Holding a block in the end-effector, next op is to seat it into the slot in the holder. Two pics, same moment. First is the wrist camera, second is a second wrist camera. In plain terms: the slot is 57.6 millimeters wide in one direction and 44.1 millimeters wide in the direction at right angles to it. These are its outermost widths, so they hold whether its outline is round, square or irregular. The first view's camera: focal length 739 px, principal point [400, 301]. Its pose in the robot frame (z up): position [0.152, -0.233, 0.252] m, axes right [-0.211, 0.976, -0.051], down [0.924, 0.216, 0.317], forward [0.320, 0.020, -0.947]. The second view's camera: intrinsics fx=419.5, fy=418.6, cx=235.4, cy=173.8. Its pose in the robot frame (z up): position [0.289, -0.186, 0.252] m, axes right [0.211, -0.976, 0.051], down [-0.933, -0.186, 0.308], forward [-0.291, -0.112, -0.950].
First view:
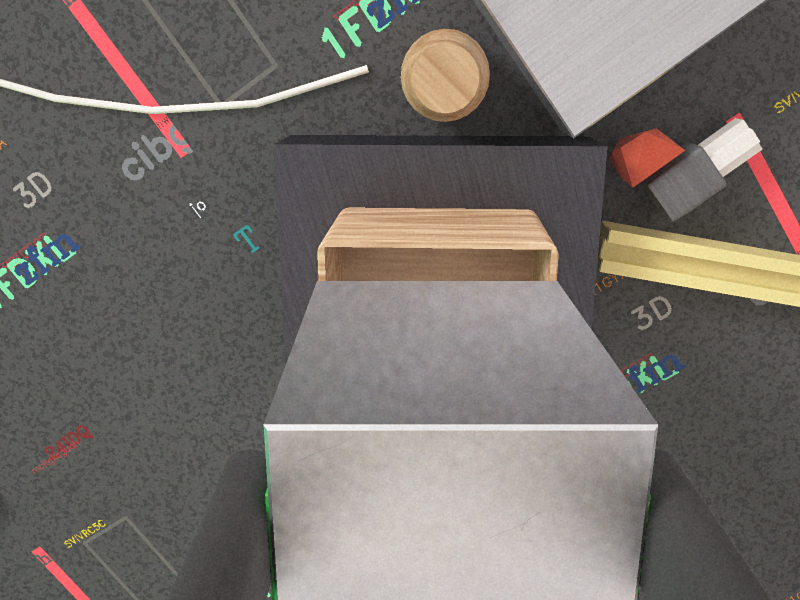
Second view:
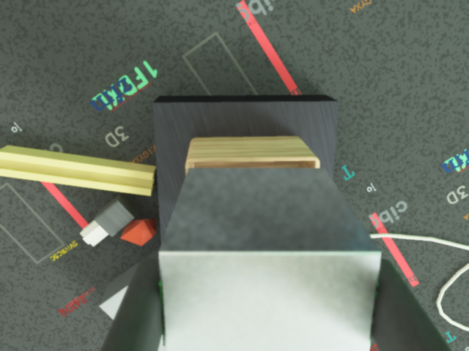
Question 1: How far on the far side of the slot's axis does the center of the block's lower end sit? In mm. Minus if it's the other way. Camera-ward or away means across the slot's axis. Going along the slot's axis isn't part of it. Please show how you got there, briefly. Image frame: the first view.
The first view: leading end at [435, 364], slot at [435, 329]
The second view: leading end at [255, 214], slot at [252, 206]
Let g be the gap along the axis, d the offset away from the first view's camera, and s the offset to the right in the first view
s ≈ 0.1 mm
In the first view it looks 8.4 mm out along the axis: 0.35 g + 0.94 d = 8.4
In the second view it looks 3.8 mm out along the axis: 0.39 g - 0.9 d - 0.2 s = 3.8
Solving: g = 16.4 mm, d = 2.8 mm
Answer: 2.8
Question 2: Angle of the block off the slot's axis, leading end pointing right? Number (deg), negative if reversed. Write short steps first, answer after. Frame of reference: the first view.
Leading end at [435, 364]
50 mm back along its center line: [448, 473]
If it were straight, that would be at [434, 474]
The difference has a component of 14.2 px right
At about 5.58 px/mm, that's 14.2 / 5.58 = 2.5 mm
Its tail end leans asin(2.5 / 50) = 3° that way, so its leading end points left
Answer: -3
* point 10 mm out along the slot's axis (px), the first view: [435, 343]
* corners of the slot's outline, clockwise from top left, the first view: [324, 246], [551, 249], [540, 407], [329, 402]
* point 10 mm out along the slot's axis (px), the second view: [254, 214]
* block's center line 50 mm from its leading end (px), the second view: [262, 277]
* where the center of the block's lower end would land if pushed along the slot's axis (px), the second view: [252, 200]
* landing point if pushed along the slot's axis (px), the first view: [436, 339]
